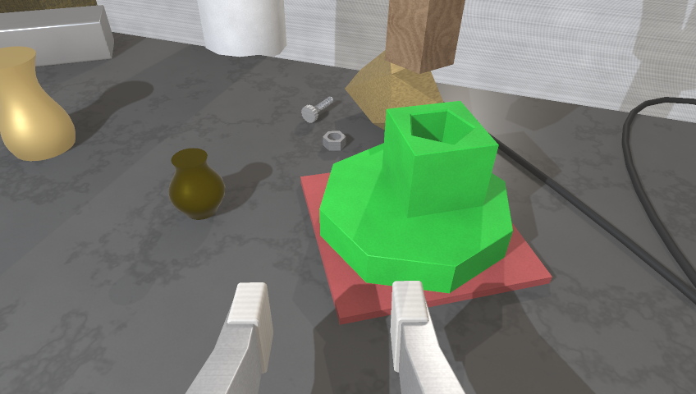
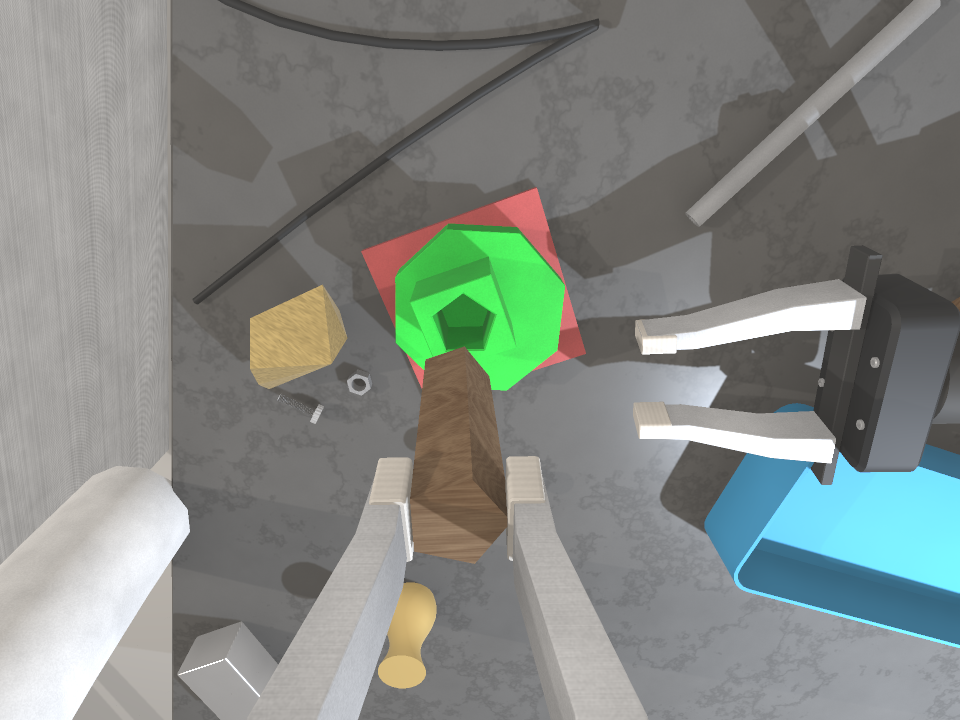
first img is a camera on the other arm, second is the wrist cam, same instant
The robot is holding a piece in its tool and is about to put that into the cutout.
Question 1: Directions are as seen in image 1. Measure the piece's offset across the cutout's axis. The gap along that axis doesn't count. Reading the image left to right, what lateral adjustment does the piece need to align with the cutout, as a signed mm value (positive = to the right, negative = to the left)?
+13.2 mm

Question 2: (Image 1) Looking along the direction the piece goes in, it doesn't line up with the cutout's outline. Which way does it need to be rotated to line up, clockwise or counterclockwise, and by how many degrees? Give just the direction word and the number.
counterclockwise 19

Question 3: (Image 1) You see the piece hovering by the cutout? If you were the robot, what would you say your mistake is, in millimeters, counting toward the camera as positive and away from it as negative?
-2.6 mm

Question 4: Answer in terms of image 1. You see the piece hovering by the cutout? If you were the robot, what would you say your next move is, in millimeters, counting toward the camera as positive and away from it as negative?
+2.6 mm

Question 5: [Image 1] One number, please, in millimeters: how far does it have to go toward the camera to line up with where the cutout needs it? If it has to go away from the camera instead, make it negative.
+2.6 mm

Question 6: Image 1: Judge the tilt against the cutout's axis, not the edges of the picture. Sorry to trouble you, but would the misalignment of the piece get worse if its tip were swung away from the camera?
Yes

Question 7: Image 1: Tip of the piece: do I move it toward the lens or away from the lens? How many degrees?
Toward the lens, 2°
